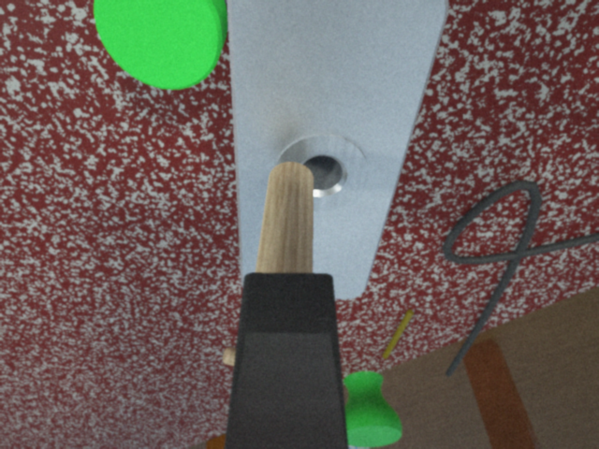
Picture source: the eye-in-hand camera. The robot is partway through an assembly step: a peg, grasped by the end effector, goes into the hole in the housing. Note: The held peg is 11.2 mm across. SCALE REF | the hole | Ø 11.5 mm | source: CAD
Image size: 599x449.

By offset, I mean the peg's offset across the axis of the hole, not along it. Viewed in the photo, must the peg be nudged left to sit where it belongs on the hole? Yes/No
No

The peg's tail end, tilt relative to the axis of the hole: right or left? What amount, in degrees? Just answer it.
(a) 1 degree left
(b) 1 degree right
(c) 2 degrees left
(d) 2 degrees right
c

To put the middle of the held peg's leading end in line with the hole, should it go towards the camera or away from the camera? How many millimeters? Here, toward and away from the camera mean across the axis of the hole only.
Away, 4 mm

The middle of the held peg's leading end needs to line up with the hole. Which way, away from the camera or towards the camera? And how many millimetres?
Away, 4 mm

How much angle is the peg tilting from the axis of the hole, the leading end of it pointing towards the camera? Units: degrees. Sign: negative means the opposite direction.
0

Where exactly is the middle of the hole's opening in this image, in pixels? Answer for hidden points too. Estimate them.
[321, 176]

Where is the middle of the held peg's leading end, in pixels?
[291, 176]

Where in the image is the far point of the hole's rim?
[321, 193]

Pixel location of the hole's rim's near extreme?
[321, 158]

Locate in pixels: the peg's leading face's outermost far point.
[292, 189]

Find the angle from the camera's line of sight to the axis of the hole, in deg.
37 degrees

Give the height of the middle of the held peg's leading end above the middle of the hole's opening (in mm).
5 mm

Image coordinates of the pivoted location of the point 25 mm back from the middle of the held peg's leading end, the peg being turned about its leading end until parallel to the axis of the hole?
[290, 250]

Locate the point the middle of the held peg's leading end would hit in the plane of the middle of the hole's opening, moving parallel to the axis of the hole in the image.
[291, 165]
